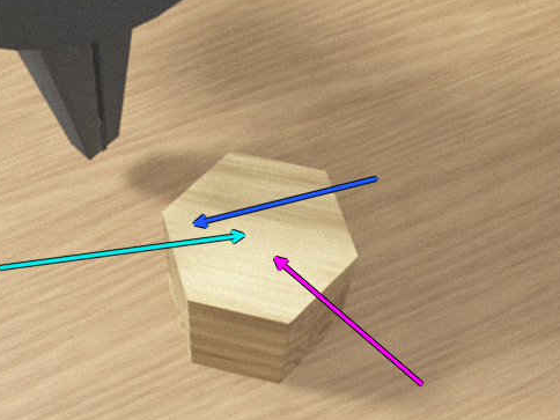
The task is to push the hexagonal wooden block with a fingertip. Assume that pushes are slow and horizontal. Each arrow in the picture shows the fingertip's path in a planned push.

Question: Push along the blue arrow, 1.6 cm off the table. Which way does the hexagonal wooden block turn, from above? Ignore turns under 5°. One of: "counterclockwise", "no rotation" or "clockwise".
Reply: counterclockwise
